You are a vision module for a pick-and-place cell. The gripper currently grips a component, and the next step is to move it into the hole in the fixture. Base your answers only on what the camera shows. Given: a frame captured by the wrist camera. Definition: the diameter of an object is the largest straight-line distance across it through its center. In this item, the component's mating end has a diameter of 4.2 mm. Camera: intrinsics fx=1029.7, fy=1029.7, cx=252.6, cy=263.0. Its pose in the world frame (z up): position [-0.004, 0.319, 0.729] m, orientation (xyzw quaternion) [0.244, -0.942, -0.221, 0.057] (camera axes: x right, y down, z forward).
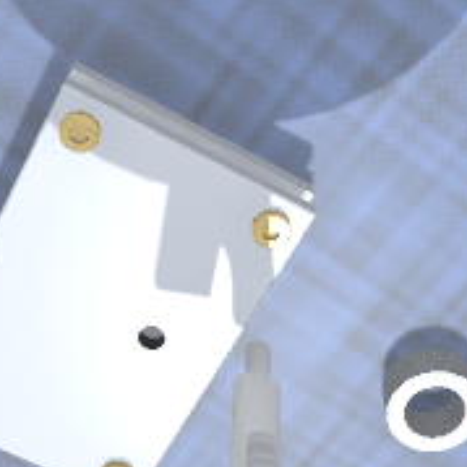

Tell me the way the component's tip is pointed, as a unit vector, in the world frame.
[0.07, -0.17, -0.98]
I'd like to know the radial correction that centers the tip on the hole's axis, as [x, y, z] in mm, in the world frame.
[16.5, 8.1, 0.0]
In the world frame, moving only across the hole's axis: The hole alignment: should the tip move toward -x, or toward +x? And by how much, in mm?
16.5 mm +x
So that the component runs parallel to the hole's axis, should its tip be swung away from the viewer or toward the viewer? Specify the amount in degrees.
11° away
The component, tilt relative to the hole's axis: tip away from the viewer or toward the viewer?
toward
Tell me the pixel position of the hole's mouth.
x=151, y=338
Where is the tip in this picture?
x=257, y=349
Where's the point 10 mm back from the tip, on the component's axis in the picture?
x=256, y=390
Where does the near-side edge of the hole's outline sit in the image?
x=152, y=326
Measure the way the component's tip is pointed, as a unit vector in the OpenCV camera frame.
[0.02, -0.60, 0.80]
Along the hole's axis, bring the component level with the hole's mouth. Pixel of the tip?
x=257, y=342
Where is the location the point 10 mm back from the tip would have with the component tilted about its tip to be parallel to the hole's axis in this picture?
x=258, y=381
